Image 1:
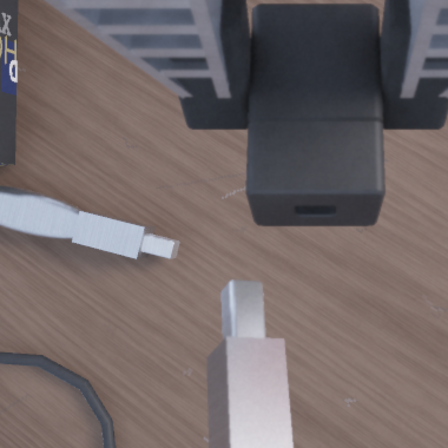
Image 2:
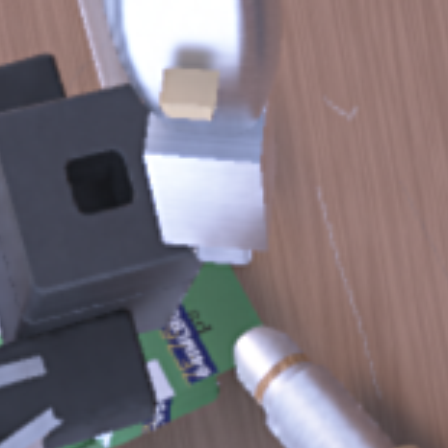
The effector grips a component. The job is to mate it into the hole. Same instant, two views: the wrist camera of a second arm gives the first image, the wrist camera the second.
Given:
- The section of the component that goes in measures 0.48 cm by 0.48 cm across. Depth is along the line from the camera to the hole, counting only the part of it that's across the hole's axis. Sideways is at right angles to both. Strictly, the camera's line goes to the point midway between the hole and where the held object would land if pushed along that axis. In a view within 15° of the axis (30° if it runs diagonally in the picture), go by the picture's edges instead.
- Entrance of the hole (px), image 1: (315, 211)

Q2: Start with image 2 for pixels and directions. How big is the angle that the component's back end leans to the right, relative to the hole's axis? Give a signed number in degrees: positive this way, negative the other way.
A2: -12.7

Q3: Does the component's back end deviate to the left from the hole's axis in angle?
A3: Yes
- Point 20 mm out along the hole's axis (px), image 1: (315, 369)

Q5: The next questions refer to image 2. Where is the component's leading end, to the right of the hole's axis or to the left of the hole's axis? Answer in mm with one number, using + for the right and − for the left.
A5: 12

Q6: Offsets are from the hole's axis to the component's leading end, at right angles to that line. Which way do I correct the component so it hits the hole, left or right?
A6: left
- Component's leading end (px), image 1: (241, 286)
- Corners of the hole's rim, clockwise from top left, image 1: (294, 205), (336, 205), (335, 216), (295, 216)
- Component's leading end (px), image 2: (225, 237)
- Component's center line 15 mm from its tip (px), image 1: (247, 399)
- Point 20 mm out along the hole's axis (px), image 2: (130, 101)
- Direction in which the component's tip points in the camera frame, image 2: [0.07, 0.50, 0.86]
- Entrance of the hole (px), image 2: (100, 180)
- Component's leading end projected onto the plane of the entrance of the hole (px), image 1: (243, 224)
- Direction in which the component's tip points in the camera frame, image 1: [-0.10, -0.82, 0.57]
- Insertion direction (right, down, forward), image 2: [-0.16, 0.46, 0.87]
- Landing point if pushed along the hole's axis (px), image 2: (208, 266)

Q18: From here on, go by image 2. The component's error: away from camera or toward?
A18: Toward the camera.

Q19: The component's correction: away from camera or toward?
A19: Away from the camera.

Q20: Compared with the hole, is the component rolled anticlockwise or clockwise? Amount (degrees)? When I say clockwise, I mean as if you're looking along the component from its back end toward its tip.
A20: Clockwise, 24.0°
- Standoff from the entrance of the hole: 9 mm

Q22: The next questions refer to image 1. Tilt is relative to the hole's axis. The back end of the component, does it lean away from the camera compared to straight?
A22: No

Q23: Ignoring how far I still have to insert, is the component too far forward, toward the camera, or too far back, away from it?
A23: It's too far back.

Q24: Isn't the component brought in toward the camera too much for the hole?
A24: No
